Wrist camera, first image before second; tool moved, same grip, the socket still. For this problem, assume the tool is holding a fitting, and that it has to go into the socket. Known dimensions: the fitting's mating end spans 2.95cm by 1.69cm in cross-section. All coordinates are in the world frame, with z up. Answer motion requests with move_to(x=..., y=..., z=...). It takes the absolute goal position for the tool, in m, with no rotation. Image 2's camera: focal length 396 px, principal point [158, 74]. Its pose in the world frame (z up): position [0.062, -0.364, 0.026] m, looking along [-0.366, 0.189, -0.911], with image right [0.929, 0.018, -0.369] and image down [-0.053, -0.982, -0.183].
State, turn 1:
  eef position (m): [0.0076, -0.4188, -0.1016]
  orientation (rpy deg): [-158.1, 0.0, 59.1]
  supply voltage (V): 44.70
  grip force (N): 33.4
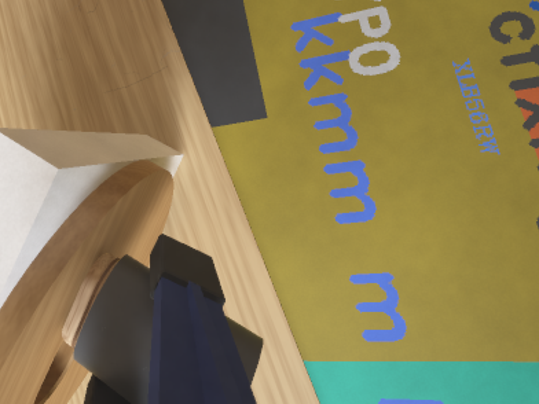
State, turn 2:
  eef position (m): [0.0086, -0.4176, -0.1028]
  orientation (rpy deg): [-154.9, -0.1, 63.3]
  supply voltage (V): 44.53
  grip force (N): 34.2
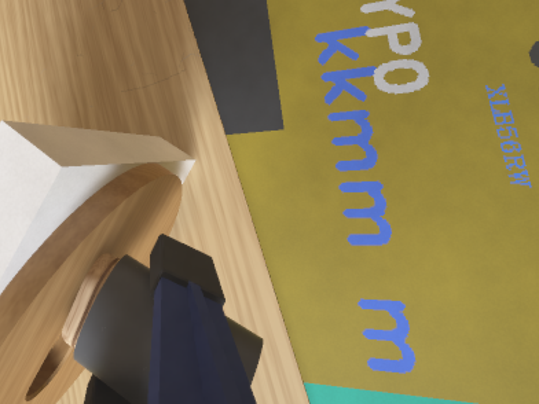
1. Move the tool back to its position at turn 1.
move_to(x=0.0076, y=-0.4188, z=-0.1016)
